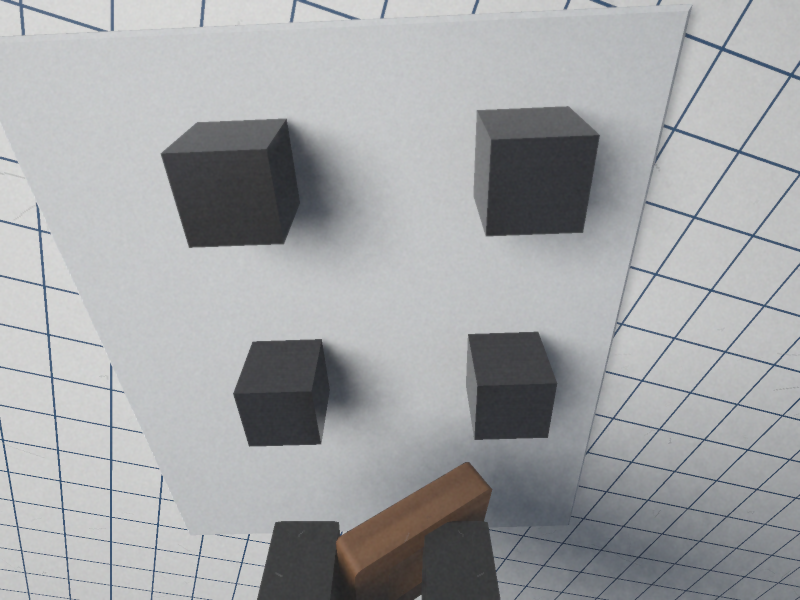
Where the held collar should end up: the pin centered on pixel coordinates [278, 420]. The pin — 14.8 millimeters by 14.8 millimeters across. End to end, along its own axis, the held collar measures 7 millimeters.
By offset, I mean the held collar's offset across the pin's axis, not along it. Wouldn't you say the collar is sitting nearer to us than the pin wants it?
No

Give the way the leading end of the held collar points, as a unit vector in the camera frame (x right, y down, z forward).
[-0.54, -0.55, 0.64]

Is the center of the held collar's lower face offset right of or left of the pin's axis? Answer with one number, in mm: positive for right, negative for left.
26.5

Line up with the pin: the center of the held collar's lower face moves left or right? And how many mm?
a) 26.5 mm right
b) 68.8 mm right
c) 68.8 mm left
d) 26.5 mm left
d

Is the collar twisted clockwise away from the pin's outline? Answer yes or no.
Yes

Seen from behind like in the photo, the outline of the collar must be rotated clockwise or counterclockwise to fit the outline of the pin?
counterclockwise

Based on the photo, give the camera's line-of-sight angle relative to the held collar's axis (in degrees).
70°

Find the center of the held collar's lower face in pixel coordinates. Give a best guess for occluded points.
(404, 534)

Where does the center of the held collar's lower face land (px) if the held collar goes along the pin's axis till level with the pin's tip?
(403, 478)

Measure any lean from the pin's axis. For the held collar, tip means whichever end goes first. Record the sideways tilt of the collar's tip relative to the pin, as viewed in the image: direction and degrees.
Left, 33°

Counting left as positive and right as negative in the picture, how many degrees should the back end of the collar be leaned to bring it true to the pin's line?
33°

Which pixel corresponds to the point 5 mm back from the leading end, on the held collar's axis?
(418, 556)

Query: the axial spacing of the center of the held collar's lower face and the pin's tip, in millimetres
12.9 mm

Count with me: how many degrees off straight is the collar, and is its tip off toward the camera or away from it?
2 degrees, toward the camera.

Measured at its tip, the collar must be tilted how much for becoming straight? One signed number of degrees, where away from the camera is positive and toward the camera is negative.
+2°

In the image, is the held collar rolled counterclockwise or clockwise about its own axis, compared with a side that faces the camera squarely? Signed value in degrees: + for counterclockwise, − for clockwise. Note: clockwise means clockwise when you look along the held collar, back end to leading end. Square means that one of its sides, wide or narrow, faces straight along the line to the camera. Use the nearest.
-17

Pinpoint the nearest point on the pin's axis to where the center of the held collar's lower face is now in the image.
(264, 475)
